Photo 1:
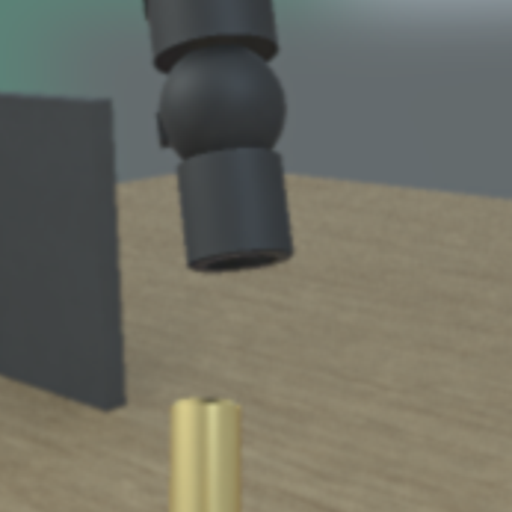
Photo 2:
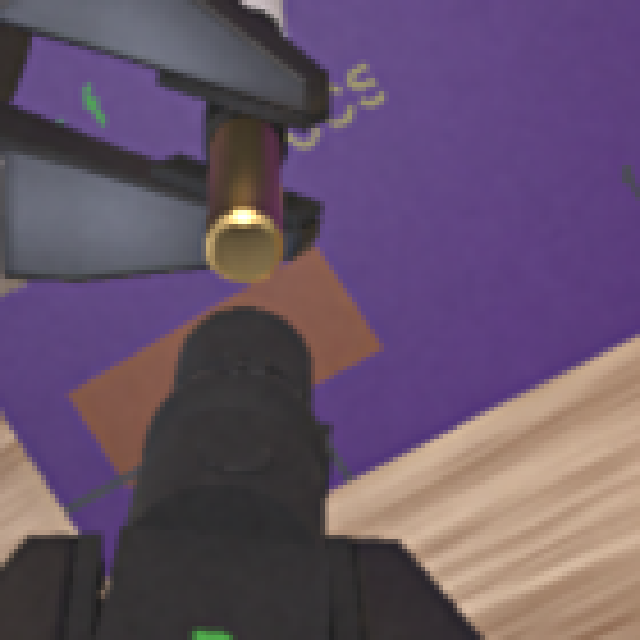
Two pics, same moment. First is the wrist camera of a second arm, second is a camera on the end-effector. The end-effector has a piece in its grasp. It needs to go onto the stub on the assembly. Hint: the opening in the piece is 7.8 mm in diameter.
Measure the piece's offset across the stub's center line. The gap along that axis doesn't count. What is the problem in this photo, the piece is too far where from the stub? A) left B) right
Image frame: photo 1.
B
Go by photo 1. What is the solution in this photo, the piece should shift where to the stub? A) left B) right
A
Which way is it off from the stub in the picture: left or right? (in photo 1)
Right
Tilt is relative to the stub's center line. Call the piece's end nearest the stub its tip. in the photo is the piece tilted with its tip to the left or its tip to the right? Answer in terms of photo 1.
right
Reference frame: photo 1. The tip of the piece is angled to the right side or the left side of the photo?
It is angled to the right side.
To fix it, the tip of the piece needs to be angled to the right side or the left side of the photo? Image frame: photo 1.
It needs to be angled to the left side.
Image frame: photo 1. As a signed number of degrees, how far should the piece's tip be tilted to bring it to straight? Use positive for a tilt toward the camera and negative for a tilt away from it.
+3°
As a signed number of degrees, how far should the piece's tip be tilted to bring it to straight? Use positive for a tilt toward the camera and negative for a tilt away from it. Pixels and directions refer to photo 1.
+3°
